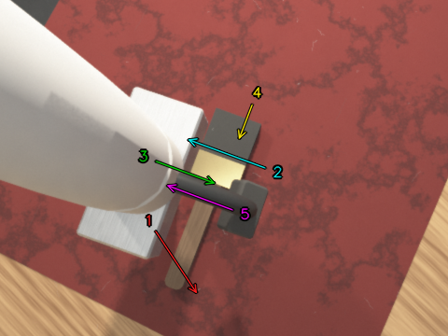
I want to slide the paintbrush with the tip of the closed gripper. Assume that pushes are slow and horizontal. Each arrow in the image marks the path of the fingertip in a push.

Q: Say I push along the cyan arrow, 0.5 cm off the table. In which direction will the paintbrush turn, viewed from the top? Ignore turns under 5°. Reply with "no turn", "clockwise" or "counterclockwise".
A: counterclockwise
